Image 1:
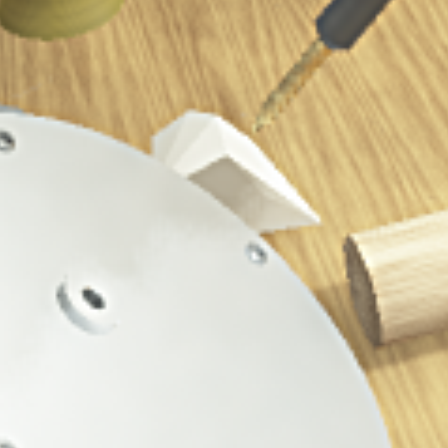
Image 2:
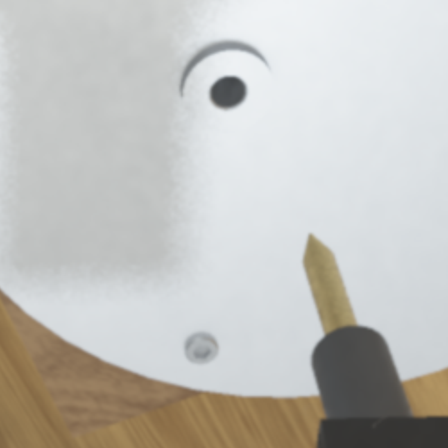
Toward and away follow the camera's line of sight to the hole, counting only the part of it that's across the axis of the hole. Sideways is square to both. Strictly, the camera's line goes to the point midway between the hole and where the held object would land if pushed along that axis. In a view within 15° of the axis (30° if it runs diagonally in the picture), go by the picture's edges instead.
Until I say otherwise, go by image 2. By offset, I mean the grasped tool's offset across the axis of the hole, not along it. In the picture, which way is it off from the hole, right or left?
right
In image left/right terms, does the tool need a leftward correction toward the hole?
Yes
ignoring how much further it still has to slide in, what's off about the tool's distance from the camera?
it's too close
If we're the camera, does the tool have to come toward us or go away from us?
away from us
